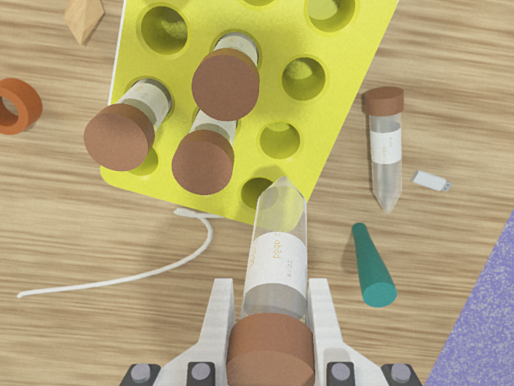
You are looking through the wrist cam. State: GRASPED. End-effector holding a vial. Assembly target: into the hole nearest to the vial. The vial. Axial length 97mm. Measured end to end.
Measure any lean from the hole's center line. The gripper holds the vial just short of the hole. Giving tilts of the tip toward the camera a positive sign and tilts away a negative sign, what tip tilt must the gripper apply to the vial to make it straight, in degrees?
-5.2°
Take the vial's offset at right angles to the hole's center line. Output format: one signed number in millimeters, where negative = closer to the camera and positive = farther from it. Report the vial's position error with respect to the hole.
3
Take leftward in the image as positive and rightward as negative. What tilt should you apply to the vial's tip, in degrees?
4.2°
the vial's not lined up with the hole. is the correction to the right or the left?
to the left
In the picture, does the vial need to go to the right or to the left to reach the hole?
It needs to go to the left.
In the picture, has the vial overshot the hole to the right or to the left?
It has overshot to the right.
